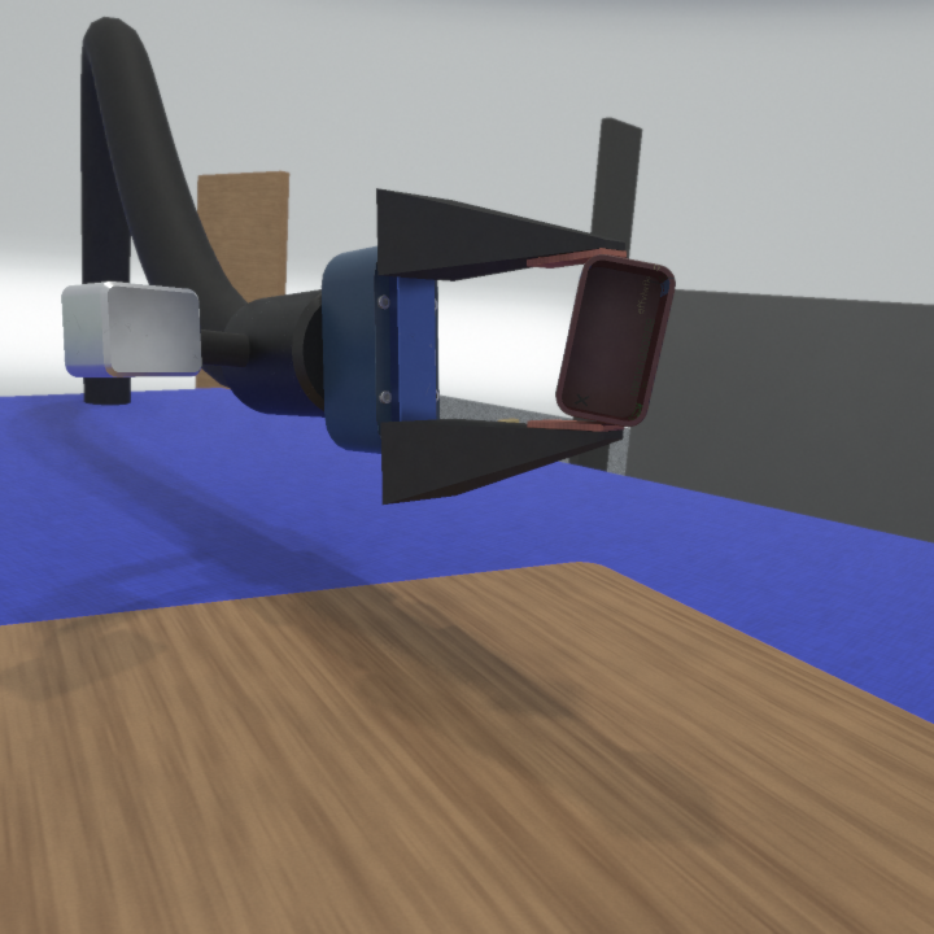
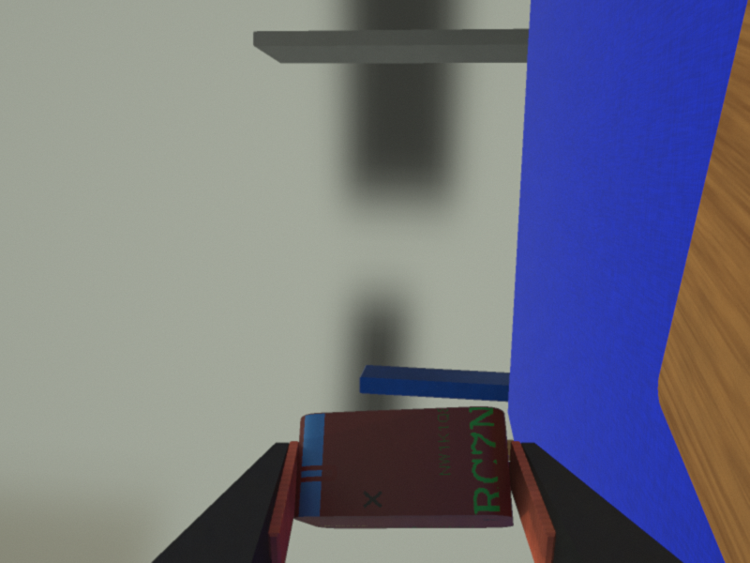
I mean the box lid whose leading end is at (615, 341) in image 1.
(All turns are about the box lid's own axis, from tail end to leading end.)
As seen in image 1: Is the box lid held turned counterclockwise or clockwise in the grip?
clockwise
